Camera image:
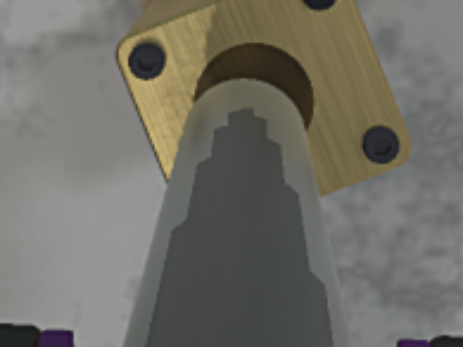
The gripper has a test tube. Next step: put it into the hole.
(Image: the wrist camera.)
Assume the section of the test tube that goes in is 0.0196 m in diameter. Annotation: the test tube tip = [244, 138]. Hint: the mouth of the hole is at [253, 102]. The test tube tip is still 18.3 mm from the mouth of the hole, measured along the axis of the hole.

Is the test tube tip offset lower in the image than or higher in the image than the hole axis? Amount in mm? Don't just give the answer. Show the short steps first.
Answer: Tip at [244, 138], hole at [253, 102]
Gap along the axis ≈ 18.3 mm
Pushed straight in, it lands at [244, 108]
Its miss has a component of 6.0 px toward the bottom of the picture
Scale that way ≈ 5.51 px/mm
Offset = 6.0 / 5.51 = 1.1 mm
Answer: 1.1 mm lower

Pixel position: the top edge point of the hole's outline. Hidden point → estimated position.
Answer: [254, 42]

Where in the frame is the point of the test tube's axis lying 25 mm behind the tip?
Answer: [242, 194]

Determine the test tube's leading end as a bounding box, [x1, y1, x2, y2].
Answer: [188, 83, 299, 193]

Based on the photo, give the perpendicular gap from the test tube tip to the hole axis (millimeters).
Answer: 2.0

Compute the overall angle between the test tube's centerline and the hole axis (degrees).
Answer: 0
